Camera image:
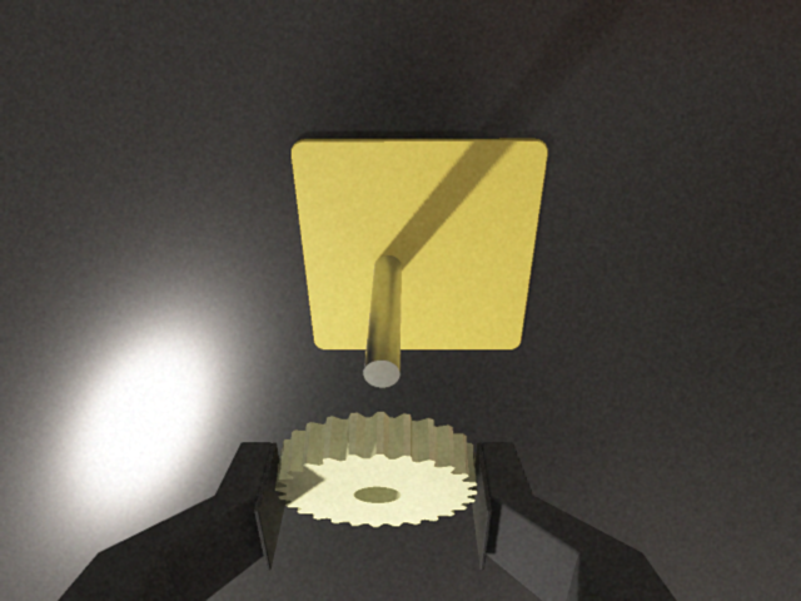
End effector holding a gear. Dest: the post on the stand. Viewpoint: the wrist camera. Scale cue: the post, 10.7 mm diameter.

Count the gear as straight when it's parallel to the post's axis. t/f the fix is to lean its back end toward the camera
true

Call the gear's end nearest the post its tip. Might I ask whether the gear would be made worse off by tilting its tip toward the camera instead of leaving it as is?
Yes

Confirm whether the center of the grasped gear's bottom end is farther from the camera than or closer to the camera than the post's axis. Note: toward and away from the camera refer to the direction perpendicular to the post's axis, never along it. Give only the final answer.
Farther

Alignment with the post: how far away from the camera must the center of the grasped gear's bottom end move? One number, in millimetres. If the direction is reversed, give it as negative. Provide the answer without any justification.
-3.9

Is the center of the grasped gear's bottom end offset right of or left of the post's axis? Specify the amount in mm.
Right, 0.4 mm

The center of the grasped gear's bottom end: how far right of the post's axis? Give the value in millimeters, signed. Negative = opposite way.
0.4

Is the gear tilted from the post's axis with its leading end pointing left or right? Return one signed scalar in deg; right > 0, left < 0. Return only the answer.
-1.7

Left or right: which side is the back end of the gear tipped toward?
Right
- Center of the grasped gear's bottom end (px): (378, 456)
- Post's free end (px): (381, 374)
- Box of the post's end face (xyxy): [363, 360, 399, 387]
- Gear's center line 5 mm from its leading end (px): (377, 475)
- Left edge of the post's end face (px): (363, 373)
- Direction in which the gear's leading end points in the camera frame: [0.00, -0.78, 0.63]
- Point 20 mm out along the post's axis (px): (378, 425)
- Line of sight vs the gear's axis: 67.1°
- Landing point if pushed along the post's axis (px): (382, 383)
